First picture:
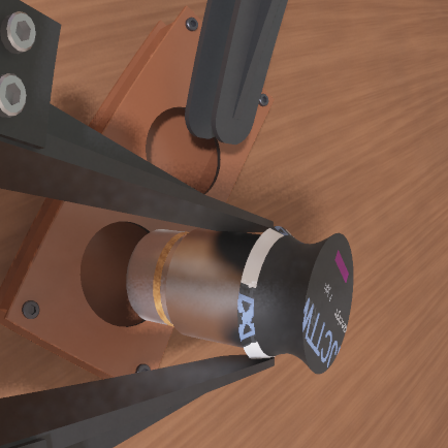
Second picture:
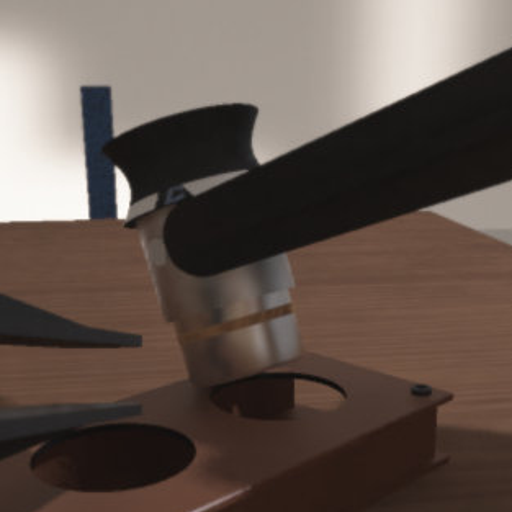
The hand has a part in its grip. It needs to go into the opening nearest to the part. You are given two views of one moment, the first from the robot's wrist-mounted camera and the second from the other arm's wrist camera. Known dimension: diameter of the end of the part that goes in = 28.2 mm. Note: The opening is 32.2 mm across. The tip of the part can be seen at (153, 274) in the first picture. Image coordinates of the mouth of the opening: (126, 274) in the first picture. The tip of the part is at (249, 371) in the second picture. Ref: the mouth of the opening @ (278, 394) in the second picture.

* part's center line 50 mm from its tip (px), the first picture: (302, 299)
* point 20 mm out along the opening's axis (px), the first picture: (162, 272)
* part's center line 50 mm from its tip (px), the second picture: (190, 166)
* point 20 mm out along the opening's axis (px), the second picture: (278, 312)
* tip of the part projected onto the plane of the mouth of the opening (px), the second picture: (249, 391)
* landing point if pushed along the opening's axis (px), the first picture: (145, 275)

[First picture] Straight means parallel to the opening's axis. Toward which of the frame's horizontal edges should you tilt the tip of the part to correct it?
Toward the bottom edge

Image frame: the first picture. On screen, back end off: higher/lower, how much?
Lower, 10°

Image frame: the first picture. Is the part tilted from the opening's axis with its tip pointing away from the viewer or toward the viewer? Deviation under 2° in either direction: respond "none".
toward

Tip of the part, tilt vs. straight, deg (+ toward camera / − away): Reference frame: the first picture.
19°

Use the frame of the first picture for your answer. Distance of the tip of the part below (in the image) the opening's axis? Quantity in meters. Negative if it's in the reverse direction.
+0.001

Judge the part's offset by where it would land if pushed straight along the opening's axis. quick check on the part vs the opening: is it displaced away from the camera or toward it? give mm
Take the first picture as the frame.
away from the camera, 7 mm

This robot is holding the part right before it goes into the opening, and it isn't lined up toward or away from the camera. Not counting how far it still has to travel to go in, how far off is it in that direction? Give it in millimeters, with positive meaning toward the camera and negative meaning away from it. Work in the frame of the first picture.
-7 mm
